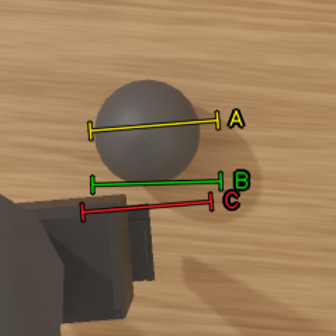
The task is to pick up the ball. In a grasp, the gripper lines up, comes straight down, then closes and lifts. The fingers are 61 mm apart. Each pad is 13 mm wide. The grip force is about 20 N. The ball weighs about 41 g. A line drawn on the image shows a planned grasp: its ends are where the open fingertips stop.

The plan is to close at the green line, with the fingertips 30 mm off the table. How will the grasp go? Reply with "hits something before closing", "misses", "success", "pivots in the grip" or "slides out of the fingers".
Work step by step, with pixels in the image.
Open fingertips: [92, 184] and [220, 181]
Way in: clear.
The fingers overlap it by 14 mm from their tips.
They meet a corner or a slope.
That's too steep for friction to hold.
Answer: slides out of the fingers
